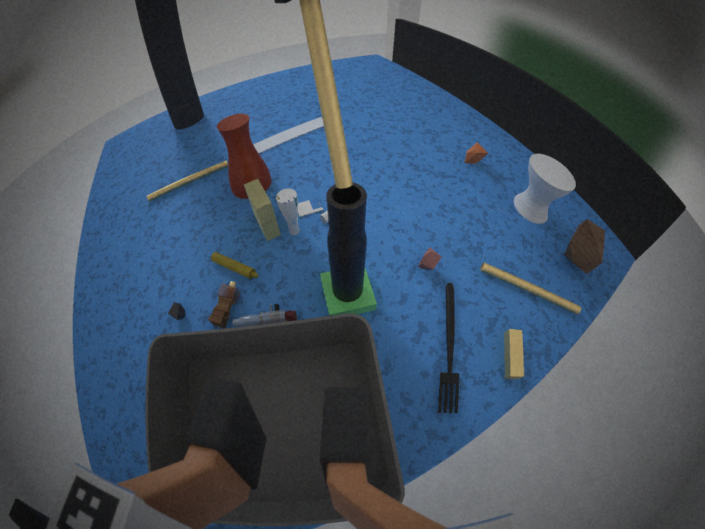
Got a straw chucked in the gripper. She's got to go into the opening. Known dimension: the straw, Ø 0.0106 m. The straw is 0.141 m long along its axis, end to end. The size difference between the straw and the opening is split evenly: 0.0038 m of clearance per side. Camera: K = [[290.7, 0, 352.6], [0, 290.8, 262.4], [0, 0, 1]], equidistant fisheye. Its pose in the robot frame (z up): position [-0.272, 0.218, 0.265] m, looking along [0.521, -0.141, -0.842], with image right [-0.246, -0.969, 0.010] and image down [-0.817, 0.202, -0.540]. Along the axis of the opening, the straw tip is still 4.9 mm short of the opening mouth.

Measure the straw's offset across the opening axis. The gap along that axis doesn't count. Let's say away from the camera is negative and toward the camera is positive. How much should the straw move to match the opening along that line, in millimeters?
+3 mm
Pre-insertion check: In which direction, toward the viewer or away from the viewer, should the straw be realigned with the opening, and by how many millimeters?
Toward the viewer, 3 mm
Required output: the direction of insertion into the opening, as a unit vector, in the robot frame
[0.00, 0.00, -1.00]
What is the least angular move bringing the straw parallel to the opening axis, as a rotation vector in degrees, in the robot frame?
[4, -21, 0]
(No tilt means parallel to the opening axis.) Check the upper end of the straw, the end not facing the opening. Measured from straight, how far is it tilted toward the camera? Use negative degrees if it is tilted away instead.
-20°
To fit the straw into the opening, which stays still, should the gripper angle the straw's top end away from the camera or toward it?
Angle the top end 20 degrees toward the camera.
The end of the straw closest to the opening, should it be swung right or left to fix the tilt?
It should be swung left.
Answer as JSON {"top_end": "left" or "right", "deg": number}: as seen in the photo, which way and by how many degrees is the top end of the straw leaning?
{"top_end": "left", "deg": 9}
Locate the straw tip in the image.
(344, 184)
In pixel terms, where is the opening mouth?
(346, 194)
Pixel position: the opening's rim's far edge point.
(346, 184)
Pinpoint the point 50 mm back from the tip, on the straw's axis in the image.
(329, 105)
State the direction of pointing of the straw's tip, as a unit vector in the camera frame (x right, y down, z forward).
[0.15, 0.78, 0.60]
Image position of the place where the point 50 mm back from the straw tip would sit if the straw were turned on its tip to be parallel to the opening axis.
(343, 113)
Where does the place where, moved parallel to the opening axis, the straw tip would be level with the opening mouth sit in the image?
(344, 190)
